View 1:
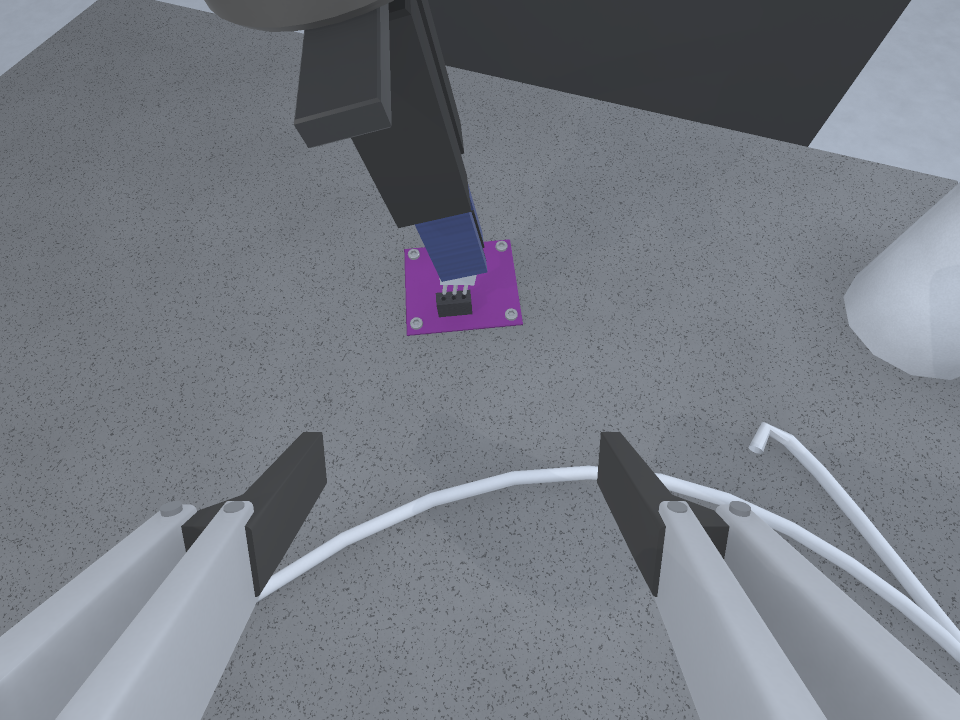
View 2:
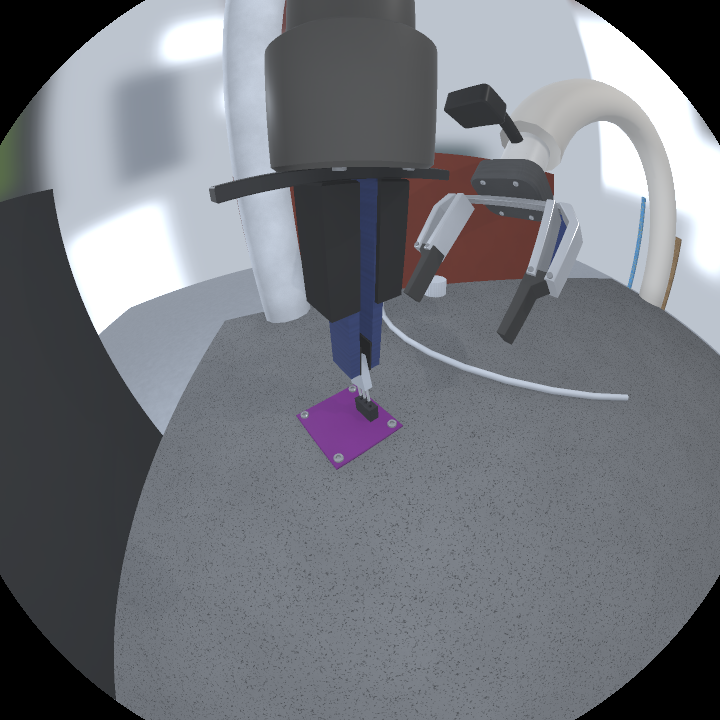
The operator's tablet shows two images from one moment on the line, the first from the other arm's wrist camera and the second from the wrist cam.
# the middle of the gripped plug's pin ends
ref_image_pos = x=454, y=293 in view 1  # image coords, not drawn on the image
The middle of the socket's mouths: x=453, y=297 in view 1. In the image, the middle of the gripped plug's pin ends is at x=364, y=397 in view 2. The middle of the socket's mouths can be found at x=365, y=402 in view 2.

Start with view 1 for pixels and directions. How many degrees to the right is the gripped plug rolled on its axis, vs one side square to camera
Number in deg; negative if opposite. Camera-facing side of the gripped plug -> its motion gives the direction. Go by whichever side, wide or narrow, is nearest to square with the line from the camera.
13
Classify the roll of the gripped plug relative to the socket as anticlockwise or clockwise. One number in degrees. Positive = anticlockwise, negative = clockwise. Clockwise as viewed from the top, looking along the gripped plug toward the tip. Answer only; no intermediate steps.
0
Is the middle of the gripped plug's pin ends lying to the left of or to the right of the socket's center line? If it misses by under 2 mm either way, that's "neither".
neither
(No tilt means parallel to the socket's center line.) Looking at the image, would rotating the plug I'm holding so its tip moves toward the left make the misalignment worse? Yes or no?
Yes
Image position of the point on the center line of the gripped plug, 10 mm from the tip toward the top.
x=456, y=281
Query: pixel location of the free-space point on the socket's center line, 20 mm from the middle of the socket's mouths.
x=450, y=273
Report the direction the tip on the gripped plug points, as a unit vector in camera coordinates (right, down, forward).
[-0.14, 0.44, 0.89]
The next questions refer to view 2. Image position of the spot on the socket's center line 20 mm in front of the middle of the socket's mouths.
x=363, y=380
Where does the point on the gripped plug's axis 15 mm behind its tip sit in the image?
x=360, y=379
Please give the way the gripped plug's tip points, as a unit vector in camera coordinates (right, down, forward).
[0.20, 0.87, 0.45]
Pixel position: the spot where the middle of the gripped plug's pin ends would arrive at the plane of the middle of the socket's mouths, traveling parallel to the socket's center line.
x=365, y=401
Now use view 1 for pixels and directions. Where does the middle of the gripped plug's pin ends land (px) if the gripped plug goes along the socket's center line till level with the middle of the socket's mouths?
x=454, y=297
